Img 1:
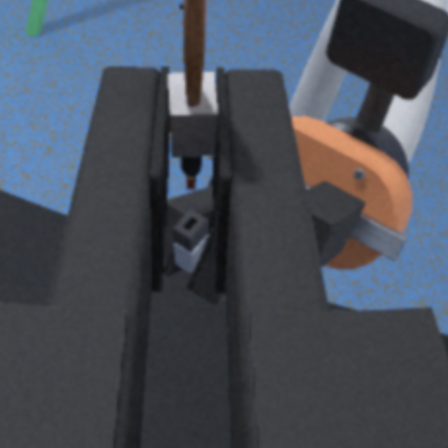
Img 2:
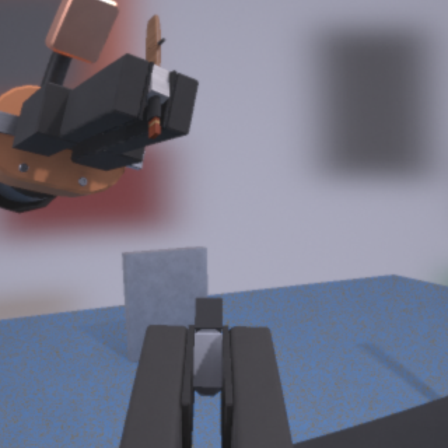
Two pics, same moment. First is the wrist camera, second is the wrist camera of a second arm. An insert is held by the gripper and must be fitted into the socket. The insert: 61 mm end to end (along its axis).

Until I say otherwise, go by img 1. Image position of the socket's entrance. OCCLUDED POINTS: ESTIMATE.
x=190, y=223
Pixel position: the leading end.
x=190, y=181
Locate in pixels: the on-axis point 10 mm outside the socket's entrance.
x=189, y=205
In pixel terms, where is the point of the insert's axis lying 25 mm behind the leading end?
x=192, y=108
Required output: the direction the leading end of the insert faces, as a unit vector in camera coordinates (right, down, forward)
[-0.02, 0.66, 0.75]
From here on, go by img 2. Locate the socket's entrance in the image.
x=209, y=301
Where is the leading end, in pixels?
x=154, y=135
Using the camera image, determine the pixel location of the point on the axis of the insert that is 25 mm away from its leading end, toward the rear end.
x=153, y=82
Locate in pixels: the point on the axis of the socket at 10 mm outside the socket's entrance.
x=209, y=264
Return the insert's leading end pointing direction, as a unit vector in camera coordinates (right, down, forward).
[0.07, 0.95, -0.29]
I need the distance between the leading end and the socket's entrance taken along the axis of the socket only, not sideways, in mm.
64.6 mm
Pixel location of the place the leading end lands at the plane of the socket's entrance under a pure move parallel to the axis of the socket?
x=142, y=320
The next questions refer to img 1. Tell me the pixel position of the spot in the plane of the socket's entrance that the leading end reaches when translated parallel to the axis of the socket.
x=199, y=315
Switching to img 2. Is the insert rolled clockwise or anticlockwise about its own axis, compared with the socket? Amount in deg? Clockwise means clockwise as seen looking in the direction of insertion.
Hard to tell from this view: somewhere between 31° anticlockwise and 70° anticlockwise. A closer look or another angle would help.
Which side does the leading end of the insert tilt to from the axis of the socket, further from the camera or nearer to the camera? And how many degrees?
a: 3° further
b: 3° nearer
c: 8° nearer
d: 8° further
b
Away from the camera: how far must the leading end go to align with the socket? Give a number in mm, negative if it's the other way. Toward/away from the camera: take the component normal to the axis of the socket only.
-23.6
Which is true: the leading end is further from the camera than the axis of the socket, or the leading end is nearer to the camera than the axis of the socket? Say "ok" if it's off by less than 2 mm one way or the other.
Further
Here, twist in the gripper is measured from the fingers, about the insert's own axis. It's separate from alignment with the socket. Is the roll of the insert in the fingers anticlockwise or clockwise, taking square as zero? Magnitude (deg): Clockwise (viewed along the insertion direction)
Unclear from this view: somewhere between 28° clockwise and 10° anticlockwise. I'd look again from closer, or from another side.
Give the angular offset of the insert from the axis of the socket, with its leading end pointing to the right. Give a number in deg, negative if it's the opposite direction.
5
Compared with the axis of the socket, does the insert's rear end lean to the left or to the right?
Left
